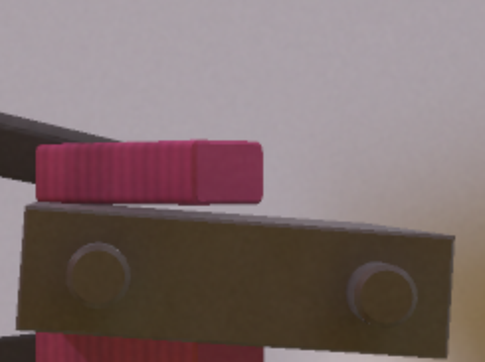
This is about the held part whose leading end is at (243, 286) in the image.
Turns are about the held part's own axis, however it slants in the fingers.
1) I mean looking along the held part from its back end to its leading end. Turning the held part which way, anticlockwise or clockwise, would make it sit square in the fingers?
Clockwise
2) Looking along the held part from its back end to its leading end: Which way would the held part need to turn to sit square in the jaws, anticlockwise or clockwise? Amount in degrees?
Clockwise, 4.3 degrees
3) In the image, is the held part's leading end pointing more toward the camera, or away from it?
Toward
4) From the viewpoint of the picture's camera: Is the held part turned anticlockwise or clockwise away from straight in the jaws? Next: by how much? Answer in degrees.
Clockwise, 4.3 degrees
